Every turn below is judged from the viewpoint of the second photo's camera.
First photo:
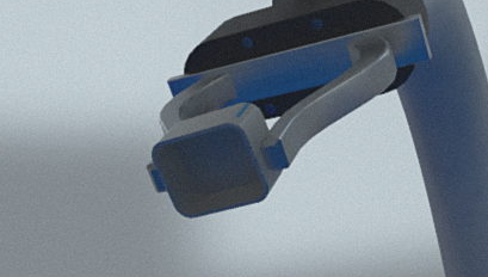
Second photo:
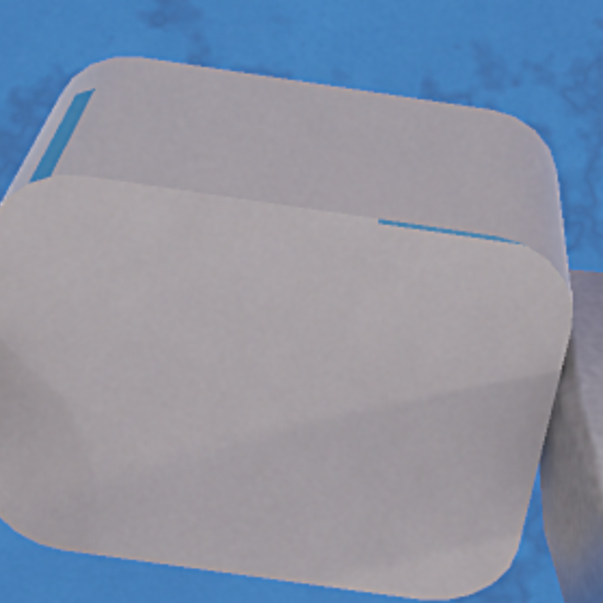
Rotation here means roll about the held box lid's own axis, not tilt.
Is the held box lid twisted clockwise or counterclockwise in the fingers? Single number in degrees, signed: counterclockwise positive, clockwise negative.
-4
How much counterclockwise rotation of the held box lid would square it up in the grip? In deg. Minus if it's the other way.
4
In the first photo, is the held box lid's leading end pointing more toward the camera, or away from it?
toward
